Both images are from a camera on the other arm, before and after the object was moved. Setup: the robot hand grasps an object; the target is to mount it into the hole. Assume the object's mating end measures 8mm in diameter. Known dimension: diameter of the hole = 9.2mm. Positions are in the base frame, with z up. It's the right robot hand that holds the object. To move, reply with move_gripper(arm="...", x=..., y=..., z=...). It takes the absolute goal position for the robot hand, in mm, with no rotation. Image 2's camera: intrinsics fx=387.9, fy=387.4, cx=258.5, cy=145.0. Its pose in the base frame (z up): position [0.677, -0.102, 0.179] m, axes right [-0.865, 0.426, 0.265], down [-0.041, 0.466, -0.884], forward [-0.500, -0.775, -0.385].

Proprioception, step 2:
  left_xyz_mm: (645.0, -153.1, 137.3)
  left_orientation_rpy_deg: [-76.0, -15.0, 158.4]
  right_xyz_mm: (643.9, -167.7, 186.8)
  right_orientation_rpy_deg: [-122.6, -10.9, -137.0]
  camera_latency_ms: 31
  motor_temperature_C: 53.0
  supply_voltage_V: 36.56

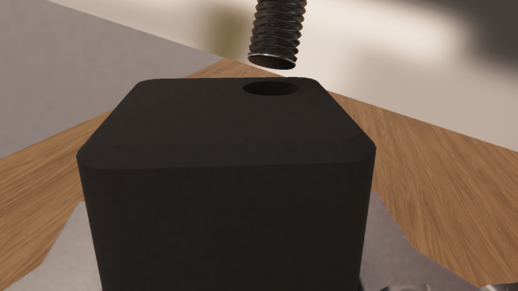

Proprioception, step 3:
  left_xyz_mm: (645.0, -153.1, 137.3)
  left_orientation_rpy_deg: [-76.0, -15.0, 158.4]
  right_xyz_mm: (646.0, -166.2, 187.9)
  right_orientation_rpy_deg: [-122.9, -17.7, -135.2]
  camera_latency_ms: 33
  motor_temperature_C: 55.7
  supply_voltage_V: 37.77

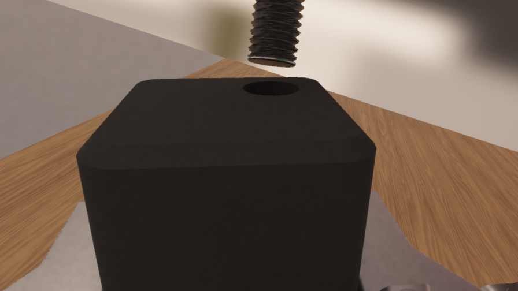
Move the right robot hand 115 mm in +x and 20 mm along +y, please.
move_gripper(arm="right", x=761.0, y=-146.2, z=187.9)
